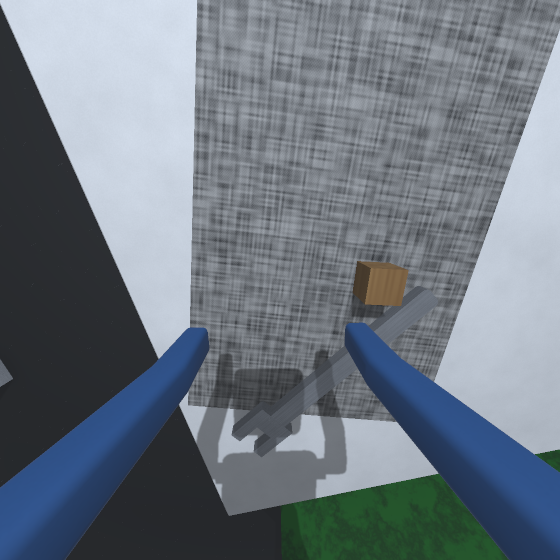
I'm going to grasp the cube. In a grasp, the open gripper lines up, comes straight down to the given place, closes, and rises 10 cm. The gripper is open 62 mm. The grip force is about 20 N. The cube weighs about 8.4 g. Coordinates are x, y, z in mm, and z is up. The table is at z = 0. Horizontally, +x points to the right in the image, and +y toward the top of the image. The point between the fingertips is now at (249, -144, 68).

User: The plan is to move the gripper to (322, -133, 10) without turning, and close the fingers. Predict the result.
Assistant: It's held firmly, and lifts cleanly.

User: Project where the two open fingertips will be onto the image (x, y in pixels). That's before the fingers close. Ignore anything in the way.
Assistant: (337, 280) and (425, 277)

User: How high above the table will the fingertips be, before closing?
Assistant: 10 mm
